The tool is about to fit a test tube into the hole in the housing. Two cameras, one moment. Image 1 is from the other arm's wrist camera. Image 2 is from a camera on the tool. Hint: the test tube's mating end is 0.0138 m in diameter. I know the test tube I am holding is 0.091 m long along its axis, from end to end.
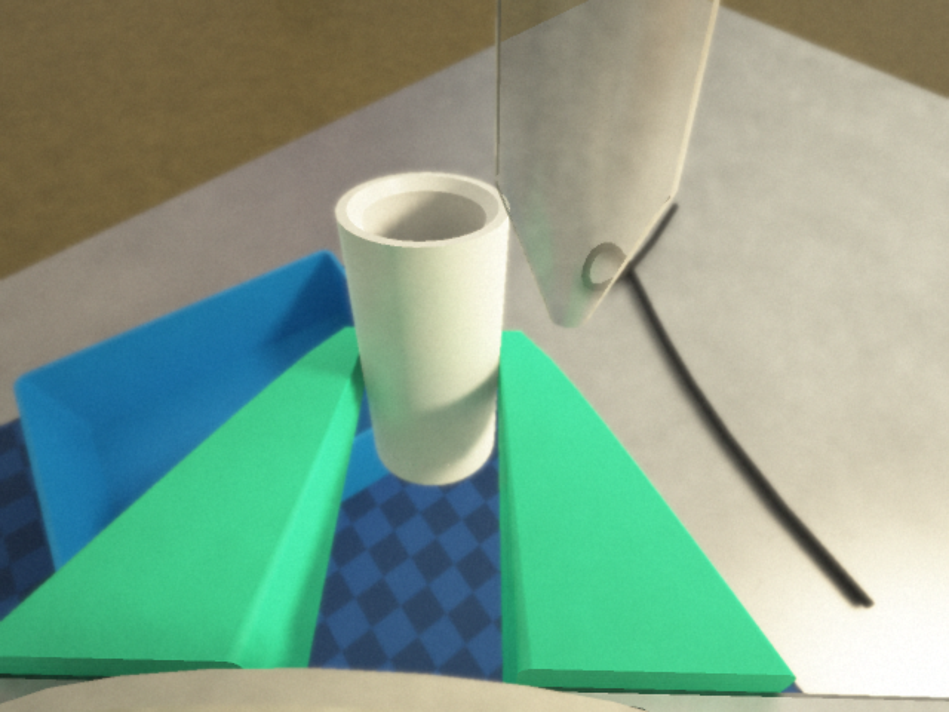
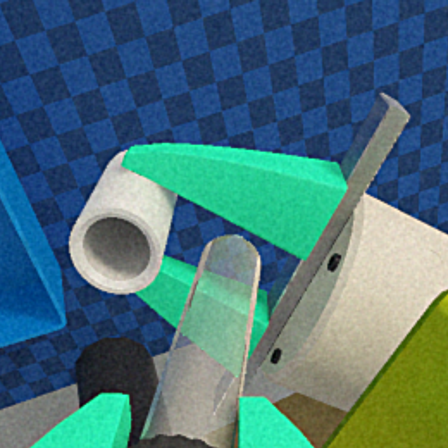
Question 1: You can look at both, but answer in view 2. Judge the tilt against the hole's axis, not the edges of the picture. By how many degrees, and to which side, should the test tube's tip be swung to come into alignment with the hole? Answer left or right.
5 degrees, left
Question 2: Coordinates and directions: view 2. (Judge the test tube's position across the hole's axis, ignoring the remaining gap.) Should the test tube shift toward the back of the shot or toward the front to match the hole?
Toward the back
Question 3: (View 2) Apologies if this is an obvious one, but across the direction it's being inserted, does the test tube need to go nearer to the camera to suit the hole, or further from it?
further
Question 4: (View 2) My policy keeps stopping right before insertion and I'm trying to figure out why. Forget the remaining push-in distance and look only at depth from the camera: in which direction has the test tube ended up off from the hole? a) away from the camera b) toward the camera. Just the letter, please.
b
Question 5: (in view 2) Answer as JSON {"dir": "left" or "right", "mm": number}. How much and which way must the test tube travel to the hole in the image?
{"dir": "left", "mm": 28.1}
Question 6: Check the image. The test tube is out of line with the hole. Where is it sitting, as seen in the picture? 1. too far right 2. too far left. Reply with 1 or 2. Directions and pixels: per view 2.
1
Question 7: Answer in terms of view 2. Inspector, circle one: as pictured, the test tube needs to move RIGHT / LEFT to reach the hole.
Left
